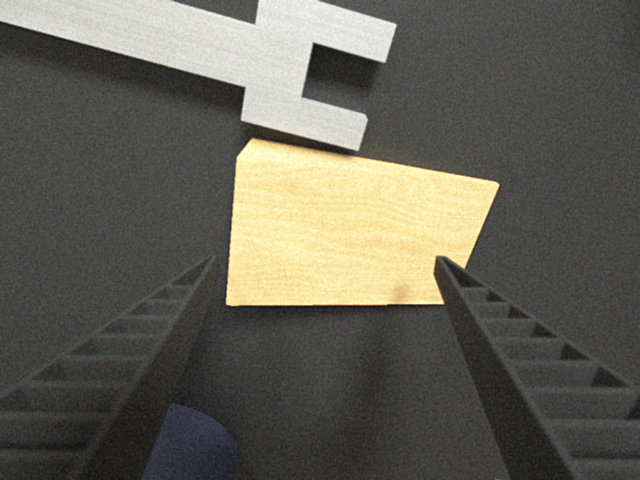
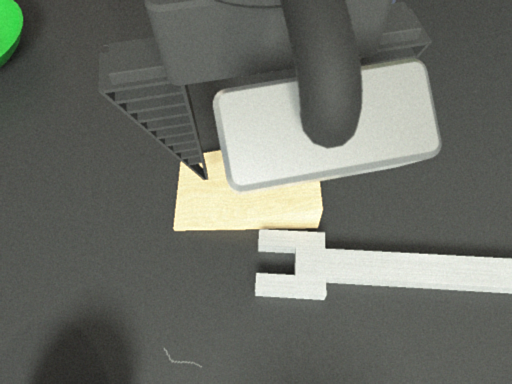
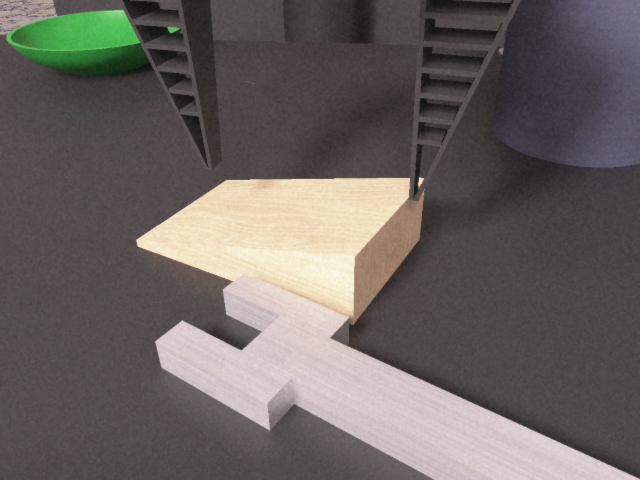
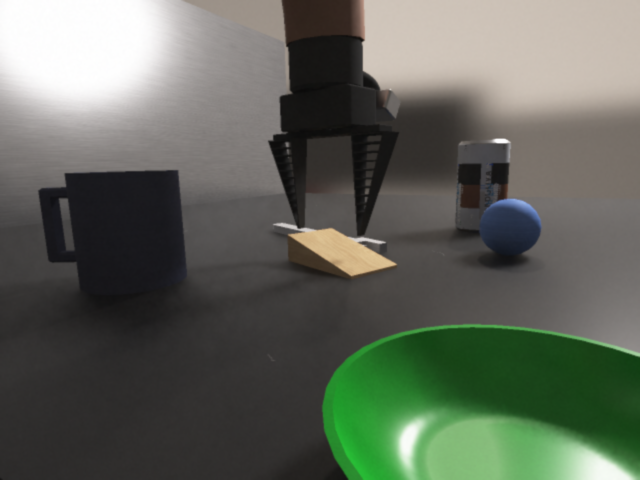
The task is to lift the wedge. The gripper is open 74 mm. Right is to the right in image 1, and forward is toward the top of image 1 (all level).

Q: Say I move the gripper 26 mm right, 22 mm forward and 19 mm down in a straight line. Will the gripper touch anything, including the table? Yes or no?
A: Yes
